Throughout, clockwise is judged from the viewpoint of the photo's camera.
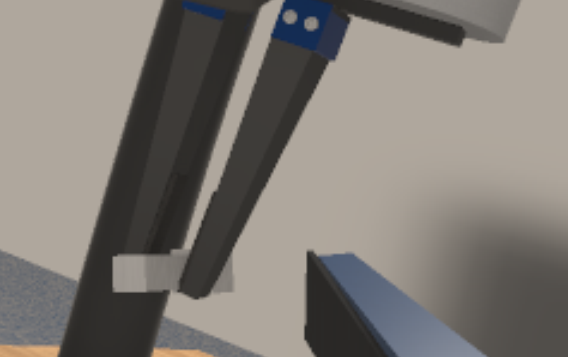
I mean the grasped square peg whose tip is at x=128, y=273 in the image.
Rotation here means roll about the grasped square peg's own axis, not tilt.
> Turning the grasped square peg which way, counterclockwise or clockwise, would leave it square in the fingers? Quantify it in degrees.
clockwise, 25 degrees

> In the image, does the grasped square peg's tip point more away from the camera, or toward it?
toward
